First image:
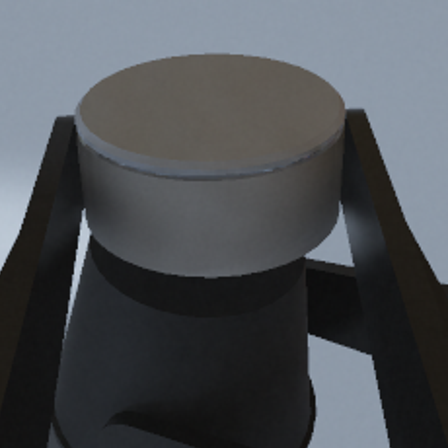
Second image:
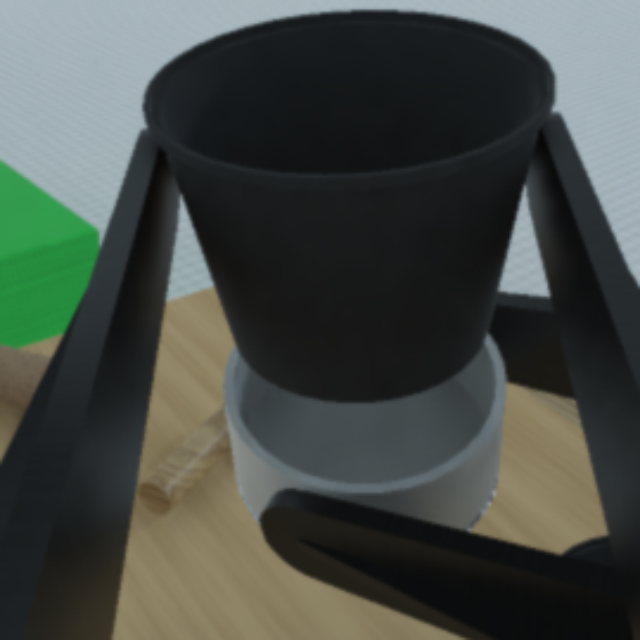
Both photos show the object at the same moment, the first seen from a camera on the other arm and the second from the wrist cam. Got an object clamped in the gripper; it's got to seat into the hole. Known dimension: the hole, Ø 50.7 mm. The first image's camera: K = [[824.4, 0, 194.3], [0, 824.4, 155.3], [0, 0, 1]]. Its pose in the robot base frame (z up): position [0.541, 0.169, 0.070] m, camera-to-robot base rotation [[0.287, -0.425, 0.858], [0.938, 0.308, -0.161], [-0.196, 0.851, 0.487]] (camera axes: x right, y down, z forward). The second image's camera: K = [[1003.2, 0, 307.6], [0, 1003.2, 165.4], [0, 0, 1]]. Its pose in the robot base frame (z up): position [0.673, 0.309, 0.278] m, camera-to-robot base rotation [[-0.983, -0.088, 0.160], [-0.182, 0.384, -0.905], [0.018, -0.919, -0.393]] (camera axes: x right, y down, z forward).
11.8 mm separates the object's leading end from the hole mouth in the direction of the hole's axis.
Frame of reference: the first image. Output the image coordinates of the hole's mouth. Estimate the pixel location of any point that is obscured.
x=211, y=201

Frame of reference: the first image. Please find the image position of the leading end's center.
x=198, y=242

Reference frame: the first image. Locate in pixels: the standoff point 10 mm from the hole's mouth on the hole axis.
x=212, y=240

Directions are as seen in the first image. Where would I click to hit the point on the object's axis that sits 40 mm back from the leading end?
x=185, y=368

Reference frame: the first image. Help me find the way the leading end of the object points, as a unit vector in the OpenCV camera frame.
[0.08, -0.85, -0.53]

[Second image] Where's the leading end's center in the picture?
x=359, y=316

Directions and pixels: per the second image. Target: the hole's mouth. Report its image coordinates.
x=363, y=374

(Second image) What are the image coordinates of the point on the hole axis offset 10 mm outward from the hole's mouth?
x=362, y=337

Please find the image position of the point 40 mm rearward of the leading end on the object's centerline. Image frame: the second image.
x=349, y=127

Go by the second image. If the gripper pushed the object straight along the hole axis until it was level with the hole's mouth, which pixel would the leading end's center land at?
x=361, y=359

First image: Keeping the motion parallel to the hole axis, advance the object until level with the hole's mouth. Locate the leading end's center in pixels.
x=196, y=197

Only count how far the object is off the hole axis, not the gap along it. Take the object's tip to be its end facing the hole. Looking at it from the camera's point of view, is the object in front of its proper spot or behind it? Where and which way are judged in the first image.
behind

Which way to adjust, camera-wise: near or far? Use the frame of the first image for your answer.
Near.

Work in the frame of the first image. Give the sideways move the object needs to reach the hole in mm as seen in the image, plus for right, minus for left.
+3.3 mm

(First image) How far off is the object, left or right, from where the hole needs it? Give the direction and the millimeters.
3.3 mm left

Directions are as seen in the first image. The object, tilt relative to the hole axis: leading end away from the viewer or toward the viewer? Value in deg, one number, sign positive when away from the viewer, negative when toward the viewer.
-4

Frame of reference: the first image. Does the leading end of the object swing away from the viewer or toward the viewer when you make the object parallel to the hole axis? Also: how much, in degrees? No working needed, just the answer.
Away, 4°
